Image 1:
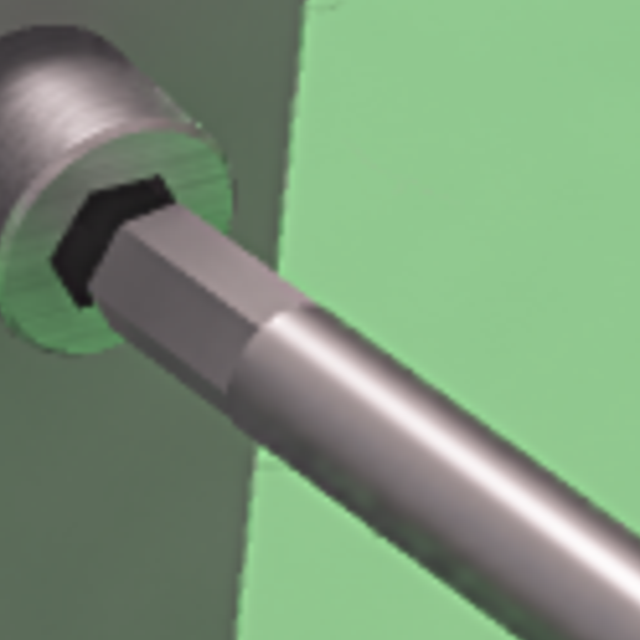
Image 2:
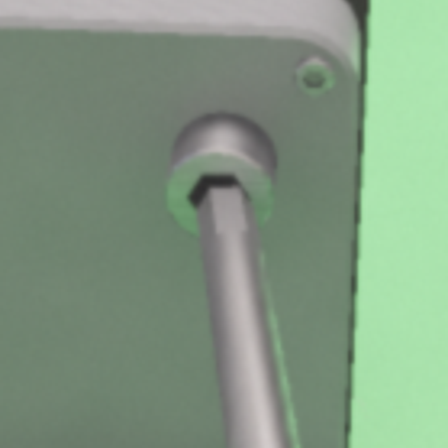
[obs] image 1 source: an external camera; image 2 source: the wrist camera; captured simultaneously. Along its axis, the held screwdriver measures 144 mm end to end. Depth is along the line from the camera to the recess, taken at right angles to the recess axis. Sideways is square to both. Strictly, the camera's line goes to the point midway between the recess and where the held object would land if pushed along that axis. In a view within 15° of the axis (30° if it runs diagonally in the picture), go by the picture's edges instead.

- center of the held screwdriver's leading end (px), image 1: (138, 261)
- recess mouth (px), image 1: (119, 242)
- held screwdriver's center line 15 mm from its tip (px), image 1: (359, 425)
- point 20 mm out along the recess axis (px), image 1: (359, 478)
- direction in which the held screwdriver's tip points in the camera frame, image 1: [-0.54, -0.45, 0.72]
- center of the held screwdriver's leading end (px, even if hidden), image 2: (224, 207)
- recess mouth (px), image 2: (218, 198)
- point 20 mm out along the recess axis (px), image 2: (204, 295)
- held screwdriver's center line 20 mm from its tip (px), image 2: (240, 307)
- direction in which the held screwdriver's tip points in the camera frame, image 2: [-0.15, -0.54, 0.83]
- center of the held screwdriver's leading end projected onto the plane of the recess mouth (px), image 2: (225, 205)
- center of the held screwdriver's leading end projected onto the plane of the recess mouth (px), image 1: (131, 254)
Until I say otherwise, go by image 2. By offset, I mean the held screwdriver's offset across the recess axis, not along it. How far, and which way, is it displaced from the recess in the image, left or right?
1 mm right
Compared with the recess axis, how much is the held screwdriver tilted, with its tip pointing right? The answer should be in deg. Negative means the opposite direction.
-8.9
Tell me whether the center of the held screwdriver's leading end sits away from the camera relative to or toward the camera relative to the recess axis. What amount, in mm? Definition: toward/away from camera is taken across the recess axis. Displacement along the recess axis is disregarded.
1 mm away
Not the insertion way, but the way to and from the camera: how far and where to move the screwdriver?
1 mm closer to the camera
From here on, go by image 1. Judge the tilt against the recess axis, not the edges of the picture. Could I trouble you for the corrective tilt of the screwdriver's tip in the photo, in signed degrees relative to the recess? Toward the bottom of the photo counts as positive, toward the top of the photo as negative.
-6.4°
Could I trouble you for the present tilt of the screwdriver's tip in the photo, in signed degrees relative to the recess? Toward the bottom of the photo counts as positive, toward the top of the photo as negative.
+6.4°
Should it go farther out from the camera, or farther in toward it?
Farther in toward the camera, 1 mm.
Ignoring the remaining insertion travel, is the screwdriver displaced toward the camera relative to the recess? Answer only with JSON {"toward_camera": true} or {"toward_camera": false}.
{"toward_camera": false}
